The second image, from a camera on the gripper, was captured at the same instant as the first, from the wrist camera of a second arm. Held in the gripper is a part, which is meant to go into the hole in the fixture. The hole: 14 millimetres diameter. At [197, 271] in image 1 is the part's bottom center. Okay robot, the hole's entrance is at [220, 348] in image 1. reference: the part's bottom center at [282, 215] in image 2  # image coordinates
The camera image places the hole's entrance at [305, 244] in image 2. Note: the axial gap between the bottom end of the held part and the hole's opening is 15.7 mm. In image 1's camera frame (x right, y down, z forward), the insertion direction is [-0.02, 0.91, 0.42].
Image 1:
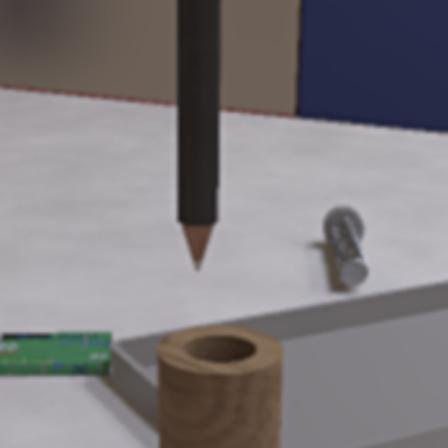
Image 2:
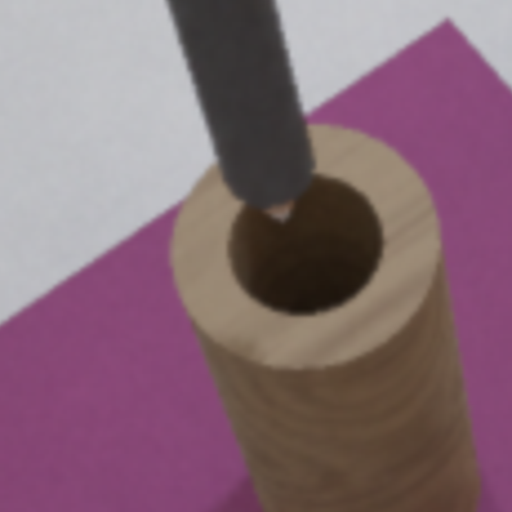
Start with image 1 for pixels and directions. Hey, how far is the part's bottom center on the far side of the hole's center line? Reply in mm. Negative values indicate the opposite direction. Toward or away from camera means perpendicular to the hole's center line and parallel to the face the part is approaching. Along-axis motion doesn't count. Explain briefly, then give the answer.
Image 1: bottom at [197, 271], hole at [220, 348]
Image 2: bottom at [282, 215], hole at [305, 244]
Let g be the gap along the axis, d the offset away from image 1's camera, and s the offset to the right in image 1
s ≈ -4.4 mm
In image 1 it looks 14.1 mm out along the axis: 0.92 g + 0.39 d = 14.1
In image 2 it looks -1.3 mm across the axis (right is positive): -0.9 d + 0.44 s = -1.3
Solving: g = 15.6 mm, d = -0.7 mm
=> -0.7
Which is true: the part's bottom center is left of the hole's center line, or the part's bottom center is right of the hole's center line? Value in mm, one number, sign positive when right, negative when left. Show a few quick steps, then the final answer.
Bottom at [197, 271], hole at [220, 348]
Gap along the axis ≈ 15.7 mm
Pushed straight in, it lands at [197, 349]
Its miss has a component of 23.2 px left
Scale that way ≈ 5.29 px/mm
Offset = 23.2 / 5.29 = 4.4 mm
=> -4.4
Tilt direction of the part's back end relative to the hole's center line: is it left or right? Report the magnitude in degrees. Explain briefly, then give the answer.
Bottom at [197, 271]
30 mm back along its center line: [198, 105]
If it were straight, that would be at [198, 105]
The difference has a component of 0.0 px right
At about 5.8 px/mm, that's 0.0 / 5.8 = 0.0 mm
Its back end leans asin(0.0 / 30) = 0° that way
=> 0°
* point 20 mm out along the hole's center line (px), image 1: [221, 247]
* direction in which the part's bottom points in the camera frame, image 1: [-0.02, 0.91, 0.42]
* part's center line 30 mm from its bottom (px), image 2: [234, 44]
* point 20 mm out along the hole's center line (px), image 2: [278, 144]
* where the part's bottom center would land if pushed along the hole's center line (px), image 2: [303, 289]
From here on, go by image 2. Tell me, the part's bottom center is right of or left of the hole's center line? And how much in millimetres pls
left, 1.3 mm
